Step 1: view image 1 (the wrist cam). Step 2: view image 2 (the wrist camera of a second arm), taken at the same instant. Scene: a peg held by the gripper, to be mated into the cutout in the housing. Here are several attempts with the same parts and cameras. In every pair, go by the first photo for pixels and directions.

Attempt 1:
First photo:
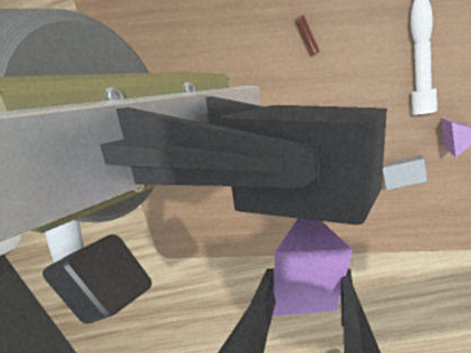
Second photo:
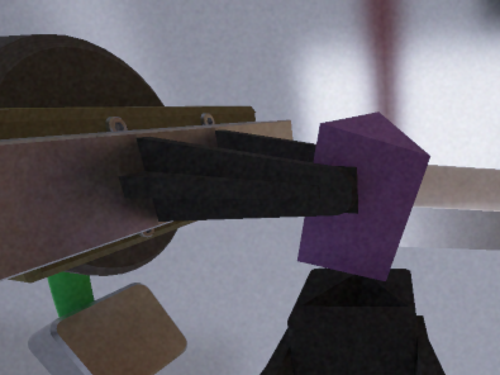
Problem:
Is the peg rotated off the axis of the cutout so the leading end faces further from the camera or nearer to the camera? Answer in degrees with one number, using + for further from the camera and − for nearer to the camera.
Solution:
-20

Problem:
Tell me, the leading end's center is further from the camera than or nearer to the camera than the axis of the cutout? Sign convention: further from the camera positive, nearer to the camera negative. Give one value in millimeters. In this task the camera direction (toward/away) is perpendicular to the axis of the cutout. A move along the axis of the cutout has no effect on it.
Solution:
-3.1

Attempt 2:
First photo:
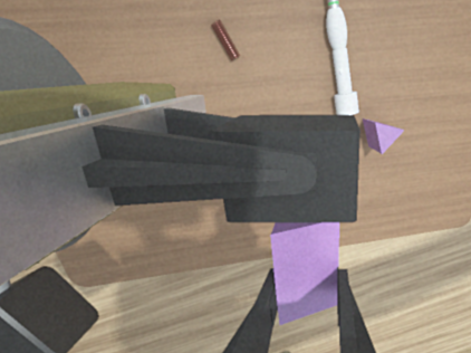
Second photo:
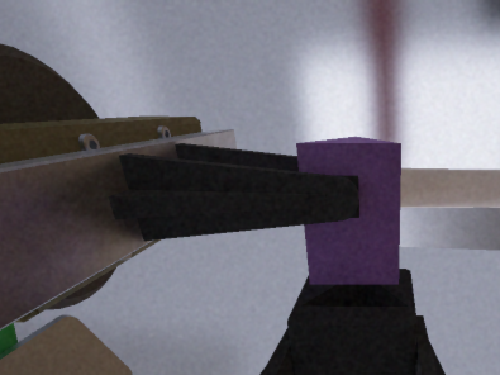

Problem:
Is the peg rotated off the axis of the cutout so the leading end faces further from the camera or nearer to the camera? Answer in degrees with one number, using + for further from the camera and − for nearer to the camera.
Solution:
0

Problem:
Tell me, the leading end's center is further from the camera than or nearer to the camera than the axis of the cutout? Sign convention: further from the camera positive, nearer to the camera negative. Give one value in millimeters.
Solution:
0.0

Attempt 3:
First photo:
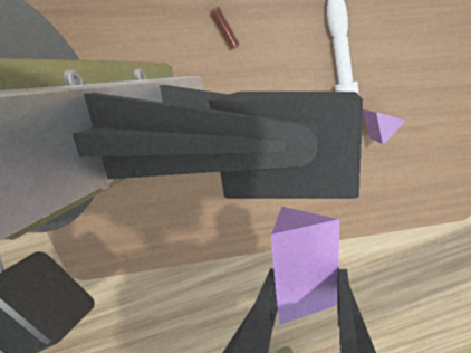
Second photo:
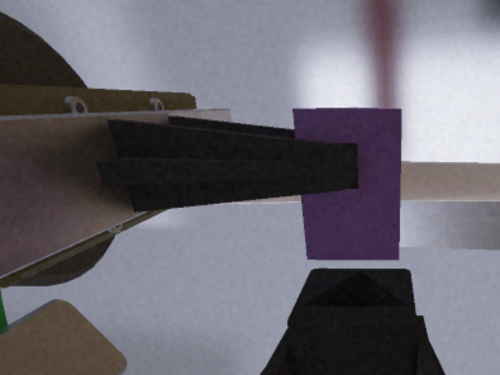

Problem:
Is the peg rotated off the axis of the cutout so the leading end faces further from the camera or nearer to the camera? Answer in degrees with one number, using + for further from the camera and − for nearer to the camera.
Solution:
0

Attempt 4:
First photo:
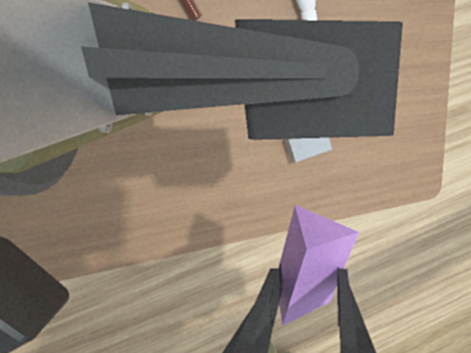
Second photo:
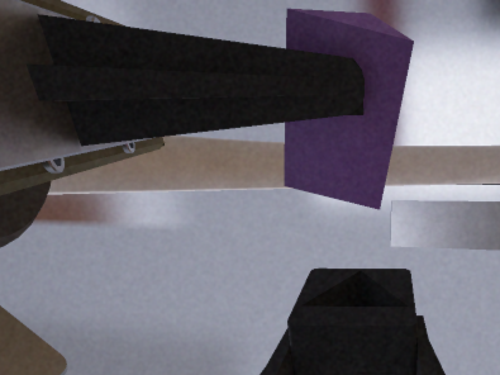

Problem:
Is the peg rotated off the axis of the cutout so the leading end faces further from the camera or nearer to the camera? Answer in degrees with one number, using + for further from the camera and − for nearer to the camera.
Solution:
-10

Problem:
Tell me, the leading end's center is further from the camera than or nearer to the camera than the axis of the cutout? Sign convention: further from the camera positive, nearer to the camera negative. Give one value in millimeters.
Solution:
-4.0

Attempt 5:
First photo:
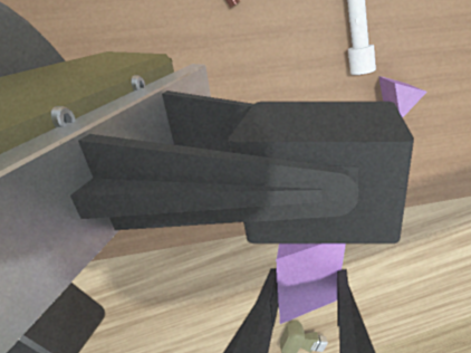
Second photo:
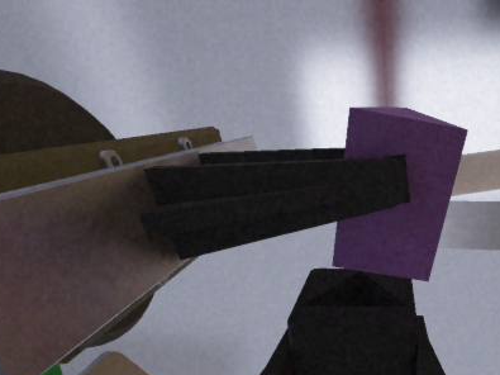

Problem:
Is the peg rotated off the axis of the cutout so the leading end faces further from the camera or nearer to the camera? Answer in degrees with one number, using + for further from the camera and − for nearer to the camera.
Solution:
-10

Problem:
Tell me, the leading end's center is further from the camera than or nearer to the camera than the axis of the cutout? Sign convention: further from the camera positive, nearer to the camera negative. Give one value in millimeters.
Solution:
8.5
